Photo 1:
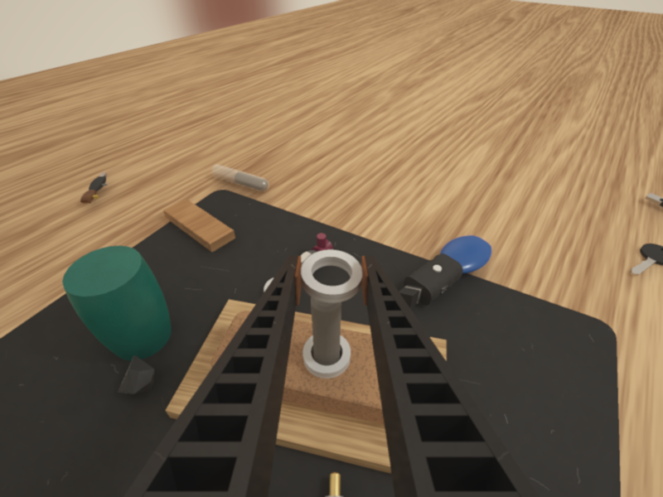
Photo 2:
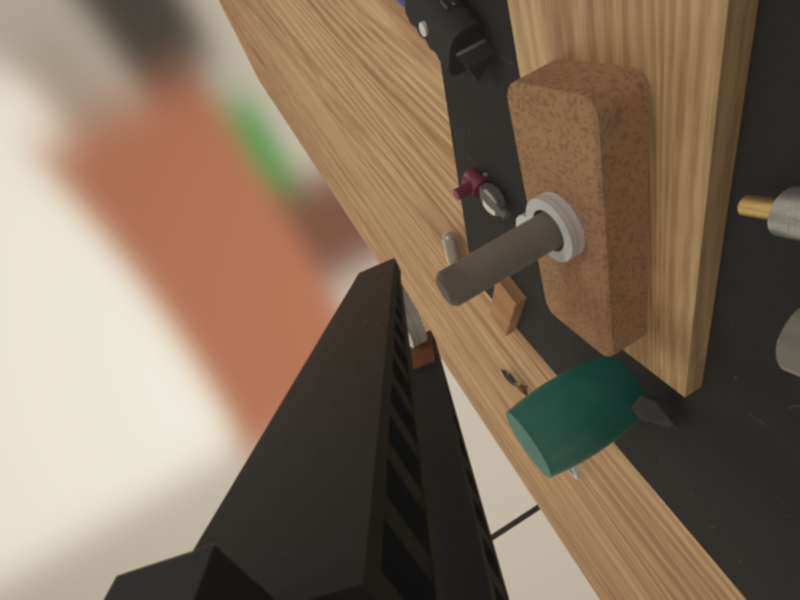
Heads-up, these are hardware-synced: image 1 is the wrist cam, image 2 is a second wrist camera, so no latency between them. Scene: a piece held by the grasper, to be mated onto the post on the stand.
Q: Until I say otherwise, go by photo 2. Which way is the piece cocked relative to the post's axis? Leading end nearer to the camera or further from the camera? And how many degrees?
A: 2° further

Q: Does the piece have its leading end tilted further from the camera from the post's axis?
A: yes

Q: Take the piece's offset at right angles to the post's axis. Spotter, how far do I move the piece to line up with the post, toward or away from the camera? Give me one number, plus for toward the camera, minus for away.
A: -2.7 mm

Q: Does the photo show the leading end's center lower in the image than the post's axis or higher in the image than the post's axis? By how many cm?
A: 0.14 cm higher

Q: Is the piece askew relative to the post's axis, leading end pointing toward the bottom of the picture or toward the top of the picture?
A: down

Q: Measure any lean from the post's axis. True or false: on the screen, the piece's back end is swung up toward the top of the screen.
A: True

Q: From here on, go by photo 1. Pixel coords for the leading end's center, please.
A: [331, 279]

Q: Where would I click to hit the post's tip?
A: [325, 297]

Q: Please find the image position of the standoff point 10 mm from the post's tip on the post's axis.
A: [325, 282]

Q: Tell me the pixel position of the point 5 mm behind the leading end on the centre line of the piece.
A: [331, 271]

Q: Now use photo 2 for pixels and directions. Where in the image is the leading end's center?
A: [409, 307]

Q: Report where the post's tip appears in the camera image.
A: [443, 291]

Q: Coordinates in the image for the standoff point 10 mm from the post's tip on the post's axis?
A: [420, 305]

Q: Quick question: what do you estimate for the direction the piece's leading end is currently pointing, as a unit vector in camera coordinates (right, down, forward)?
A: [0.88, -0.46, 0.13]

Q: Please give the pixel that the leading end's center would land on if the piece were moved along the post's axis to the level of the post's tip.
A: [442, 287]

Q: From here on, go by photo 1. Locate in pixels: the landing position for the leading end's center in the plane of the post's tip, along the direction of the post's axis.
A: [331, 300]
